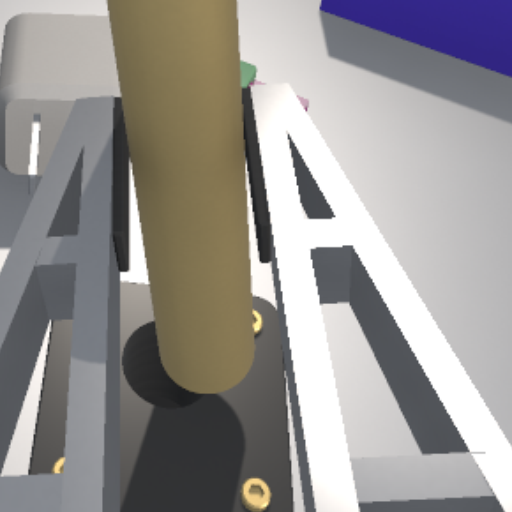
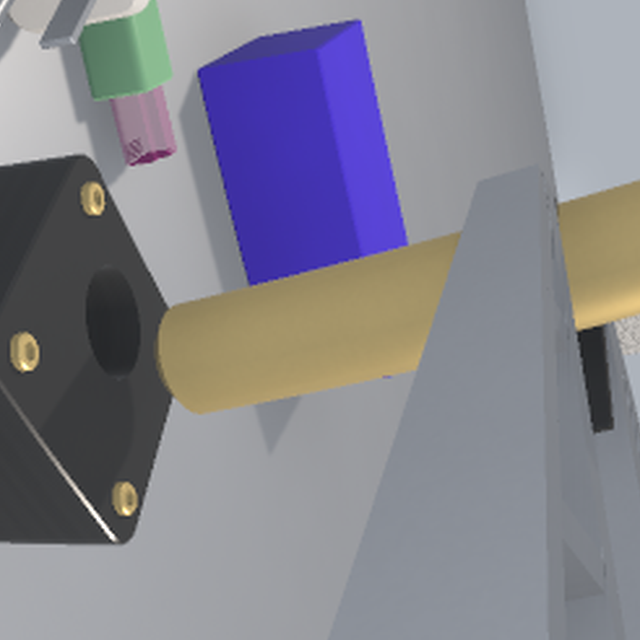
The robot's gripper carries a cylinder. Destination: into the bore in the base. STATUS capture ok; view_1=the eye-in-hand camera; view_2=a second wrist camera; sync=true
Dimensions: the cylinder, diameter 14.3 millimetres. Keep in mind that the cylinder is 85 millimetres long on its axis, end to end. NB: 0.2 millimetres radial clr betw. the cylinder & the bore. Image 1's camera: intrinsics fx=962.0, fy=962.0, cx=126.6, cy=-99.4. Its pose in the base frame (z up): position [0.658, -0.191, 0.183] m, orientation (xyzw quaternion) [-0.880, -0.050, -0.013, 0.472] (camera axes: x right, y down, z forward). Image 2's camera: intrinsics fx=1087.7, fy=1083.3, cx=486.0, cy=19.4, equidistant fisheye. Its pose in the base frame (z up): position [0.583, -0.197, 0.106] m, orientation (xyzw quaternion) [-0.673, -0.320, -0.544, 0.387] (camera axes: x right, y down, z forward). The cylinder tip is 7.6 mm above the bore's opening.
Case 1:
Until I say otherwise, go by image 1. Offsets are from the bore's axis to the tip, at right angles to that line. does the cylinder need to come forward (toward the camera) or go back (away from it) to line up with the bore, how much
back, 1.9 mm

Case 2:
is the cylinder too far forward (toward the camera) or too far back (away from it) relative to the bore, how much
too far forward, 1.9 mm

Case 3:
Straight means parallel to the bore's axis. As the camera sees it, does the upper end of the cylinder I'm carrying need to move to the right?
Yes

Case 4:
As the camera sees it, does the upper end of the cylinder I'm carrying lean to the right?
No

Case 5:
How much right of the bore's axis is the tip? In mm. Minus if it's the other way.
5.7

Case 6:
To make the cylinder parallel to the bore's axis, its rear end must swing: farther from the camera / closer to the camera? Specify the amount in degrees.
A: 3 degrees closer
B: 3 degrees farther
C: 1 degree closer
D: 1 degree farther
B
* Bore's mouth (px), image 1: [168, 362]
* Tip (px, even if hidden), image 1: [207, 354]
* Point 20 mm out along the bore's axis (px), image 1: [181, 285]
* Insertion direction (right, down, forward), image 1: [-0.07, 0.83, 0.55]
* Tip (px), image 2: [178, 361]
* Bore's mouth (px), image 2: [114, 322]
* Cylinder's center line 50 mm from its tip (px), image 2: [558, 269]
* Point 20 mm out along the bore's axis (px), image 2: [258, 308]
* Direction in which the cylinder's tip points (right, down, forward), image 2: [-0.93, 0.31, 0.21]
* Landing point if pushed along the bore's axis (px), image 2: [125, 365]
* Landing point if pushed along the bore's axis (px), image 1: [201, 382]

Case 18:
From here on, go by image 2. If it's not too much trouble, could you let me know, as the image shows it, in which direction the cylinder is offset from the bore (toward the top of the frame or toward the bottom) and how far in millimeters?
Toward the bottom of the frame, 5.7 mm

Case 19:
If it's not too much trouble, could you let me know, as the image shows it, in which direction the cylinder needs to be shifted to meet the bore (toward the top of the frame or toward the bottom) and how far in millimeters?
Toward the top of the frame, 5.7 mm

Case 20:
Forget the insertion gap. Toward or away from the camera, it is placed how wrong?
Too far away from the camera
